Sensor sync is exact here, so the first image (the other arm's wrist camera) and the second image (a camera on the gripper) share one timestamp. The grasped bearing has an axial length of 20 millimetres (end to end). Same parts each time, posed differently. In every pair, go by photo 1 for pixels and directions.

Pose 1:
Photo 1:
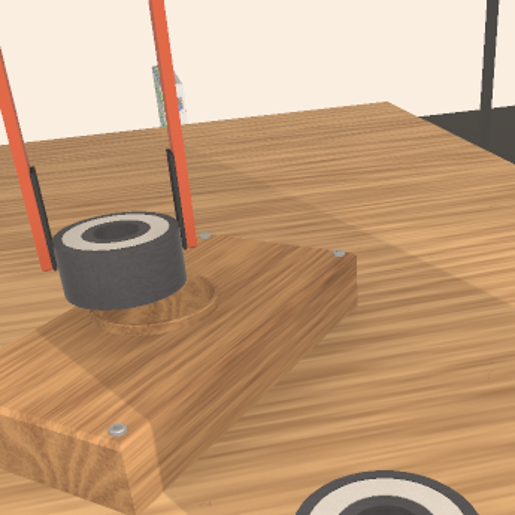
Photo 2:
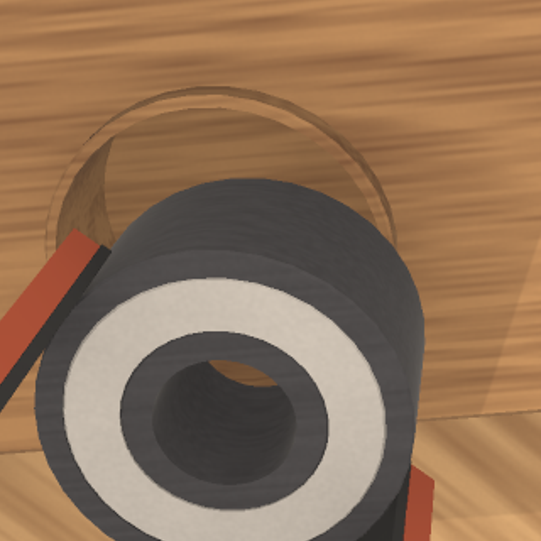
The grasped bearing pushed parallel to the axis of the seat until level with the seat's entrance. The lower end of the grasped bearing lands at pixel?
[129, 299]
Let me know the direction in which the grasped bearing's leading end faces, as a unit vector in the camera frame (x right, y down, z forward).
[0.07, 0.86, 0.51]

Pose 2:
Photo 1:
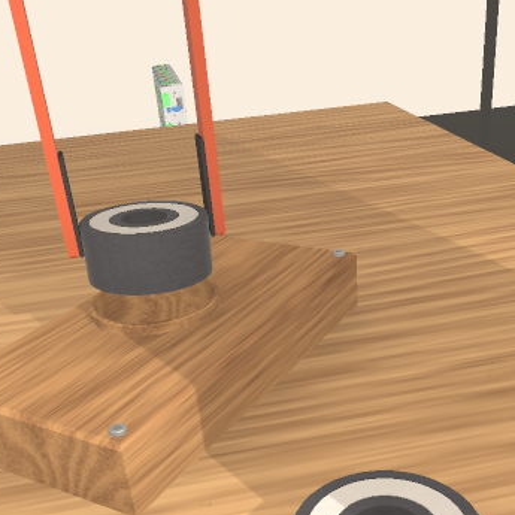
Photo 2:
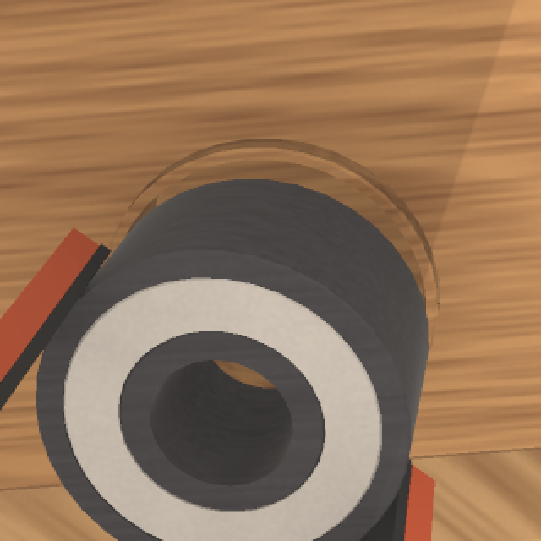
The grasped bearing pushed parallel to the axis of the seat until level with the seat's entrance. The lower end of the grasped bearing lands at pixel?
[155, 298]
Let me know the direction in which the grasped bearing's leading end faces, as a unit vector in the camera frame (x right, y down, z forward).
[0.04, 0.88, 0.48]
